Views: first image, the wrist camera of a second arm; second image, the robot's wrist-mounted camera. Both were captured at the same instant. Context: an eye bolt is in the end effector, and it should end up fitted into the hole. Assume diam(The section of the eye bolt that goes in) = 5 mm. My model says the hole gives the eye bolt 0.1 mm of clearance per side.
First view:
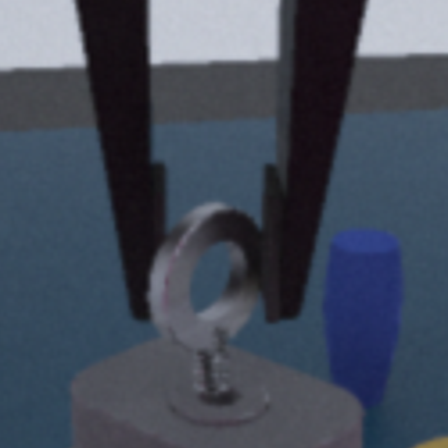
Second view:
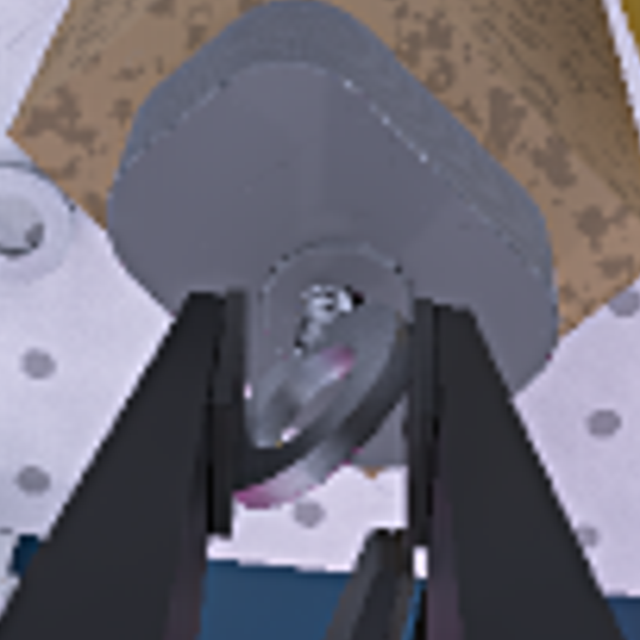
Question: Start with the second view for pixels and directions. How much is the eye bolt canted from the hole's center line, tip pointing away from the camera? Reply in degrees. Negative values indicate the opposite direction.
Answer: -1

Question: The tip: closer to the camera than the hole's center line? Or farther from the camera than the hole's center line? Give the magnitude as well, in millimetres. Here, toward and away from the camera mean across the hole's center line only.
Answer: Closer, 1.3 mm

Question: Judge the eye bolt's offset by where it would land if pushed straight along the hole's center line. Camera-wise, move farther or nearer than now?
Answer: Farther

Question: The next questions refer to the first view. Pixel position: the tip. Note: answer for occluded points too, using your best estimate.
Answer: (212, 386)

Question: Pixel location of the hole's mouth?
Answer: (220, 396)

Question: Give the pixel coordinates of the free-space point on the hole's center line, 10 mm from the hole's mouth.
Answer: (219, 337)

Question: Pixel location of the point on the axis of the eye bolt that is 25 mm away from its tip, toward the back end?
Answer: (209, 236)

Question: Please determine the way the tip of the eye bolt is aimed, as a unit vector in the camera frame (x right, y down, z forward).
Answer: [-0.05, 0.89, 0.45]

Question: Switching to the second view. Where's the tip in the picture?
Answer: (325, 305)

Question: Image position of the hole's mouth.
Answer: (337, 313)

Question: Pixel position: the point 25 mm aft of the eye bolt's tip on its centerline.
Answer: (311, 446)

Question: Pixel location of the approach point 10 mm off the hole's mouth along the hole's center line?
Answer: (333, 364)

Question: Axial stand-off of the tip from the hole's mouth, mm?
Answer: 1.0 mm

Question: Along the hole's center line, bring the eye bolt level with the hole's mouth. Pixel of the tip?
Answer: (326, 300)

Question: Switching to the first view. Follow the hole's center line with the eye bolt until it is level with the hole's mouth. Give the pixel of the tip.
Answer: (212, 392)
